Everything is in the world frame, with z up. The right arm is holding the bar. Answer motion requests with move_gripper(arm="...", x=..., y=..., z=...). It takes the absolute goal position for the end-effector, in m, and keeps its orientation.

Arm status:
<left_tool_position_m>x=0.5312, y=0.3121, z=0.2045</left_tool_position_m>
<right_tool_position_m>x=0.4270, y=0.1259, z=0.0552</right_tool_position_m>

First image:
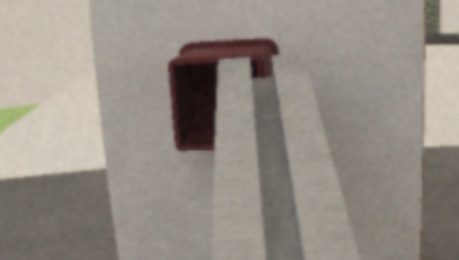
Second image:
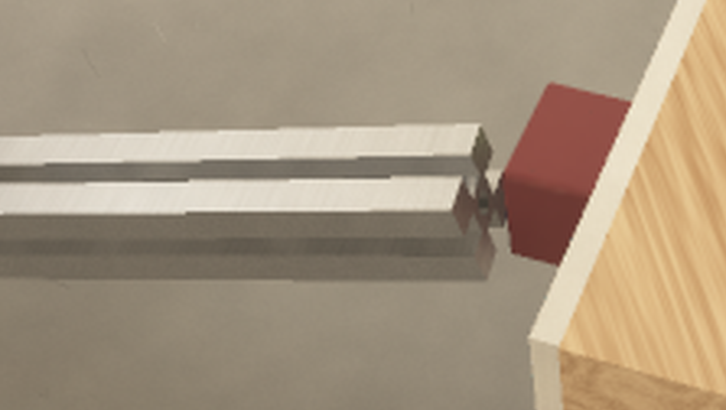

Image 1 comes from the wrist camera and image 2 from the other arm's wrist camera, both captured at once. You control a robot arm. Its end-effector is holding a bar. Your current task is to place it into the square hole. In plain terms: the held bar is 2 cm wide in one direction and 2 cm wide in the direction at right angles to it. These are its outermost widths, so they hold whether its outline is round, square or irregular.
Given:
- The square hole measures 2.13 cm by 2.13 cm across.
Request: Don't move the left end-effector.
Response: move_gripper(arm="left", x=0.5312, y=0.3121, z=0.2045)
